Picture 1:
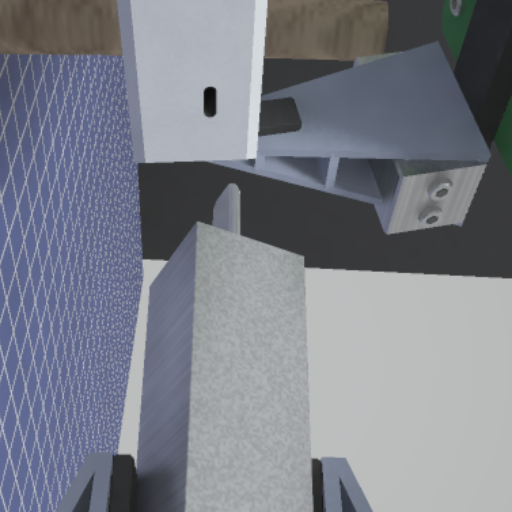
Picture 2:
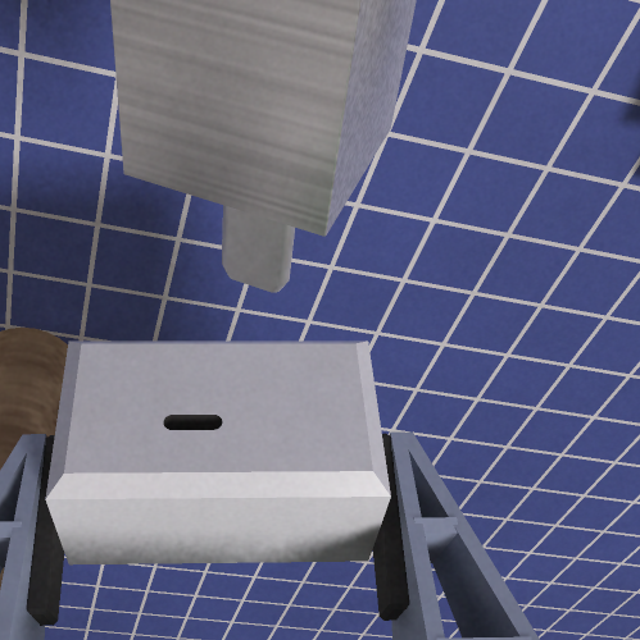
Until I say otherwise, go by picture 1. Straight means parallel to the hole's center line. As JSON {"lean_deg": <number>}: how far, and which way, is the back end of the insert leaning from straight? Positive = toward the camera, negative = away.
{"lean_deg": 1.5}

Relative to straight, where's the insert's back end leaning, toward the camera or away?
It's leaning toward the camera.

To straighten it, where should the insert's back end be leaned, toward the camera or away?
It should be leaned away from the camera.

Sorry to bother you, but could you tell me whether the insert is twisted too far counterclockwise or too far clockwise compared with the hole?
Clockwise

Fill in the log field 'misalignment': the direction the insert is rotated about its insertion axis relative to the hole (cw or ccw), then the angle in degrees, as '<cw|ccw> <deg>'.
cw 25.3

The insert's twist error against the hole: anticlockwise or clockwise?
The twist error is clockwise.

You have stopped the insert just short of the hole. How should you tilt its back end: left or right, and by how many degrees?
Right, 4.7°

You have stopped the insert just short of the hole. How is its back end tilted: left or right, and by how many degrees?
Left, 4.7°

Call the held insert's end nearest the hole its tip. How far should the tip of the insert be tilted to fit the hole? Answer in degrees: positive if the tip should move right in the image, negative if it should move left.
-4.7°

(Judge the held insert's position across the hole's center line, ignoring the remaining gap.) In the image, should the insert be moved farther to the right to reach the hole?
No

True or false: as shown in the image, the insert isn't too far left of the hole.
True

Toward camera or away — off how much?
5.9 mm toward the camera.

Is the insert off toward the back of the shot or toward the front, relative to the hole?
Toward the front
